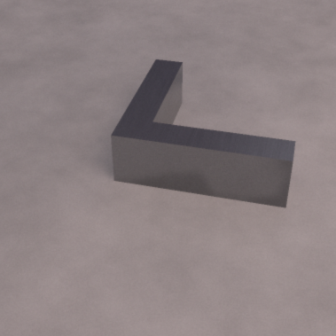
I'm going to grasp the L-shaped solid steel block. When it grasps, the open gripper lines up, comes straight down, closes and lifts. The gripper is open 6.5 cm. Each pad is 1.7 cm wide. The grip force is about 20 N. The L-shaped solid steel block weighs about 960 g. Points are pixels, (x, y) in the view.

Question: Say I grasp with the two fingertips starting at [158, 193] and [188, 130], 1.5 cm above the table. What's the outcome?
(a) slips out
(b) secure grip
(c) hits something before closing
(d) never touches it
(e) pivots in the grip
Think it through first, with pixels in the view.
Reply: Way in: clear.
The fingers overlap it by 1.9 cm from their tips.
Width at the pads: 2.0 cm
Once gripped, the pads press on it head-on.
Weight: about 960 g
Center of mass: [179, 137], 2.2 cm horizontally from the middle of where it's gripped
The pads can hold that.
Answer: b
